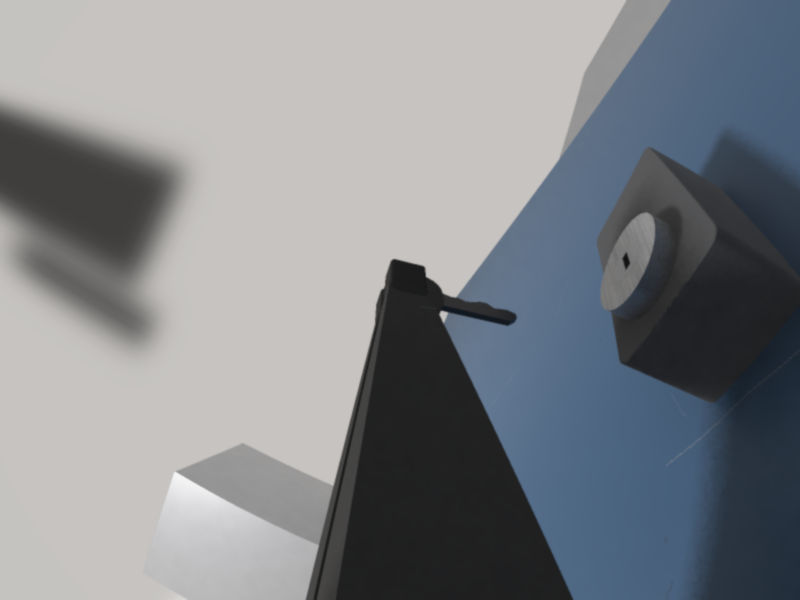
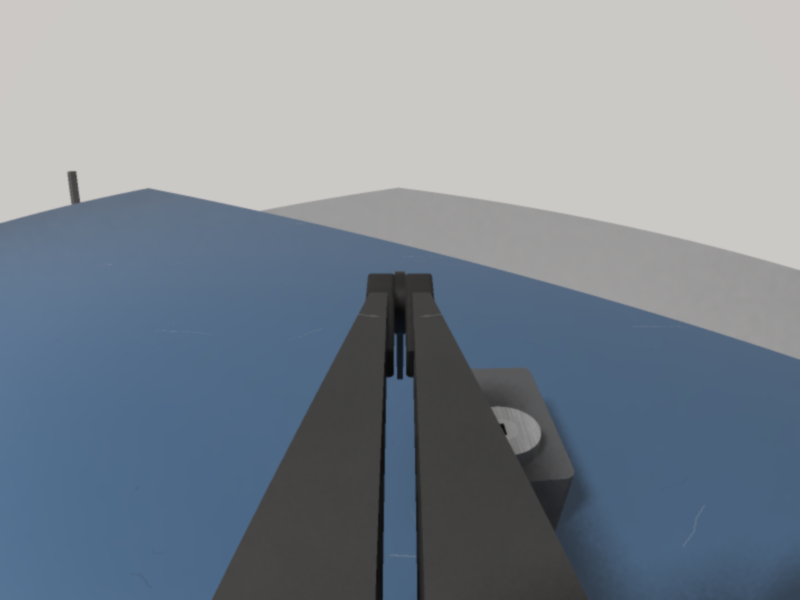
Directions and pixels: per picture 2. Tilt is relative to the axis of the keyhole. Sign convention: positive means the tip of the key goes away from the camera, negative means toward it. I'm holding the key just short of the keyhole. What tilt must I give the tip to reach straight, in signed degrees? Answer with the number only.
-16.3
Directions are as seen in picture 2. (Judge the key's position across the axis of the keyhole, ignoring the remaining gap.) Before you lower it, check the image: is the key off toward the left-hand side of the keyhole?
Yes
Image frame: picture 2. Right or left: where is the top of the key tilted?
right
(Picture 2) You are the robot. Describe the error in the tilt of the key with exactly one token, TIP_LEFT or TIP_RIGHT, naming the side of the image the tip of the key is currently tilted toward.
TIP_LEFT
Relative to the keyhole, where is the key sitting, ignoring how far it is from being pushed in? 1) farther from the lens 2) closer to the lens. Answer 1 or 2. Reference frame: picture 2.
1
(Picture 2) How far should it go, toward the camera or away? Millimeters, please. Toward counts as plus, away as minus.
+4.0 mm
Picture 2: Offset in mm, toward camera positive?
-4.0 mm
